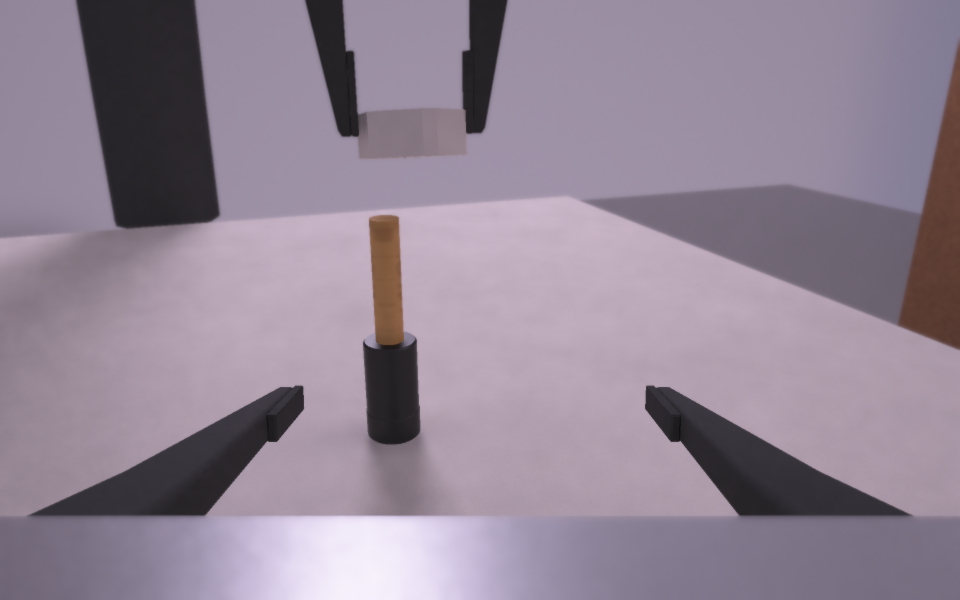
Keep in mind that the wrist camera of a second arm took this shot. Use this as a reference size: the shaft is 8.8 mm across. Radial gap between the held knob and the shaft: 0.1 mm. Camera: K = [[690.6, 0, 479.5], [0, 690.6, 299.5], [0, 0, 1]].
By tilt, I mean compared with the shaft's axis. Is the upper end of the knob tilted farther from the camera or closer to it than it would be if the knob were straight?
farther
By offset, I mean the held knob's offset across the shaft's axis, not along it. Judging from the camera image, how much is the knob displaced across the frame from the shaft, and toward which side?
9.7 mm toward the right
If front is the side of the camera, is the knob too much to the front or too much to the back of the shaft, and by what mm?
Too much to the back, 23.0 mm.
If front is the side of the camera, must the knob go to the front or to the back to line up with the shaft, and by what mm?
To the front, 23.0 mm.
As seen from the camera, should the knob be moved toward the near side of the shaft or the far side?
near
